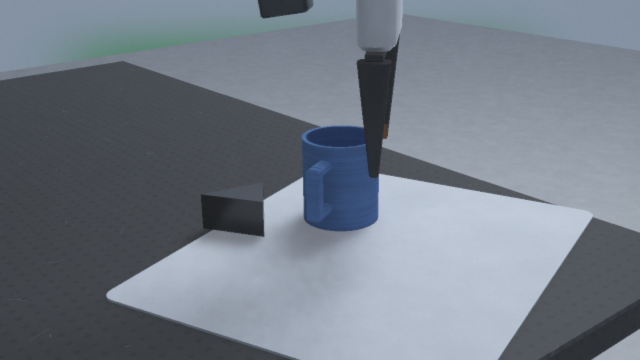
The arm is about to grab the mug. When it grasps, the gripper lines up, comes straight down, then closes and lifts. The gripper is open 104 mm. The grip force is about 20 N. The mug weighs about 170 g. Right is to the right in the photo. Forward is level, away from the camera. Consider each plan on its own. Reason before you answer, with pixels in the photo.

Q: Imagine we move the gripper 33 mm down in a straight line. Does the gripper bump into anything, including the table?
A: Path of the gripper's tip: (378, 156) to (378, 189)
Height above the table: 61 mm to 28 mm
Nothing is in the way.
Answer: No.

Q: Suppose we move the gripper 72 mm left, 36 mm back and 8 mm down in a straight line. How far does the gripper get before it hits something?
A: Path of the gripper's tip: (378, 156) to (298, 179)
Height above the table: 61 mm to 53 mm
After 31 mm, a finger hits the mug at (350, 132).
Answer: About 31 mm
